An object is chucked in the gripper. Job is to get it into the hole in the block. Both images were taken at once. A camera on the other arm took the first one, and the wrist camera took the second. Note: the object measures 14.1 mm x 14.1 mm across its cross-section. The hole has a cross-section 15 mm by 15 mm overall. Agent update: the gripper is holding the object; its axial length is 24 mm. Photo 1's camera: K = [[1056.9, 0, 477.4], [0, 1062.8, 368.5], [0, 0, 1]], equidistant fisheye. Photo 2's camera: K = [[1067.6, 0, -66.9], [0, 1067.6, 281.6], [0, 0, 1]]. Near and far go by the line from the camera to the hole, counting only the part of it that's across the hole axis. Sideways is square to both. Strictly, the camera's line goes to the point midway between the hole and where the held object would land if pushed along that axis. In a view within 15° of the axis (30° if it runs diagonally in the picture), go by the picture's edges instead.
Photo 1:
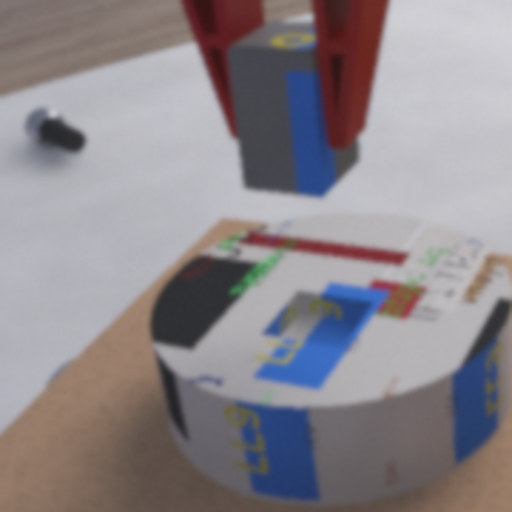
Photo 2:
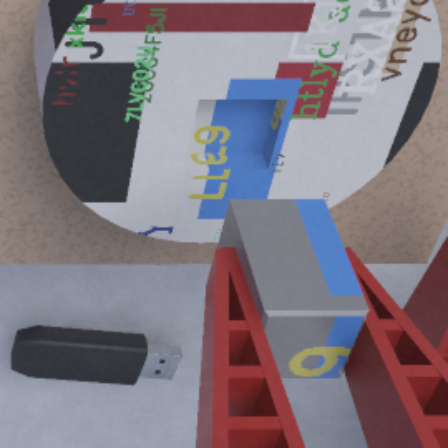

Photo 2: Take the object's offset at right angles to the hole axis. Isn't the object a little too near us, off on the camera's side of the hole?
Yes
